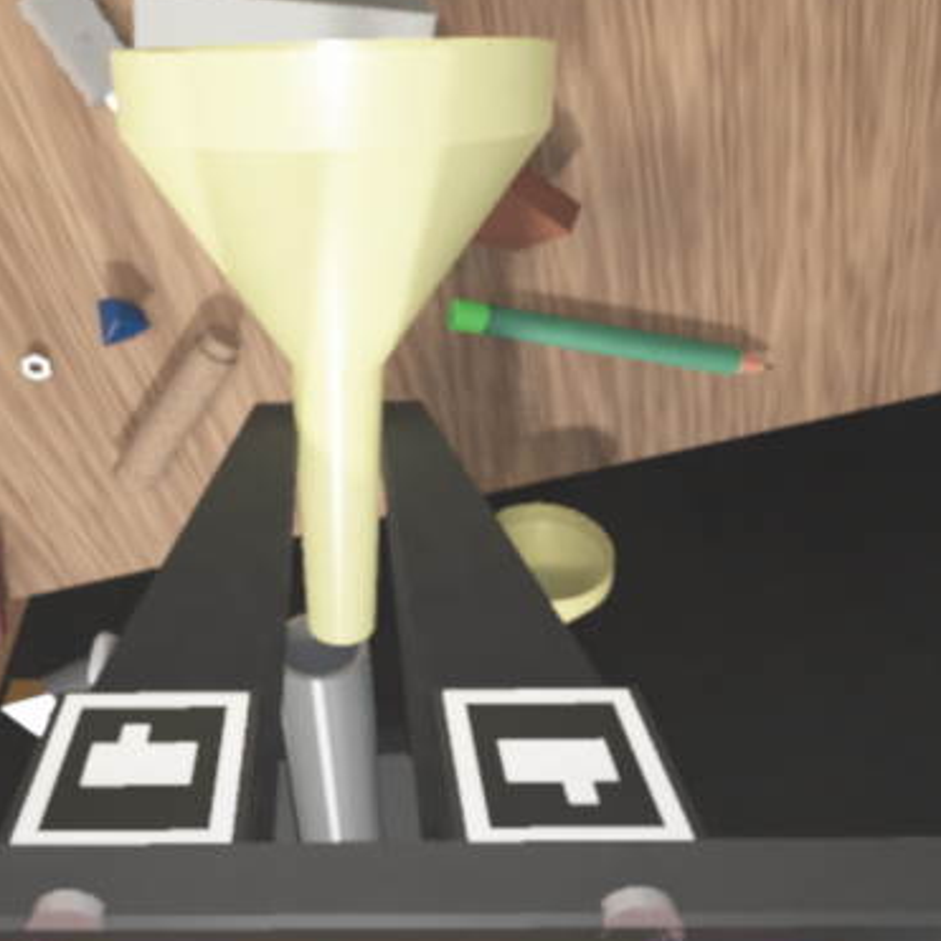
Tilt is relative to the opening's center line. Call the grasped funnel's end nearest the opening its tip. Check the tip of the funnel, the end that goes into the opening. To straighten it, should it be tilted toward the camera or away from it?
Away from it

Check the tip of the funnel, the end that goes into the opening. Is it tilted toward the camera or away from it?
Toward the camera

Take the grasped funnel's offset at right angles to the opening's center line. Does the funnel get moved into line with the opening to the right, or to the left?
left

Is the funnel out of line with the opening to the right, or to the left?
right

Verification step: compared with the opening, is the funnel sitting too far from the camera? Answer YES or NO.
NO

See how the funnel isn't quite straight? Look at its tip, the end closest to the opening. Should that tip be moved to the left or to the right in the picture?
Right
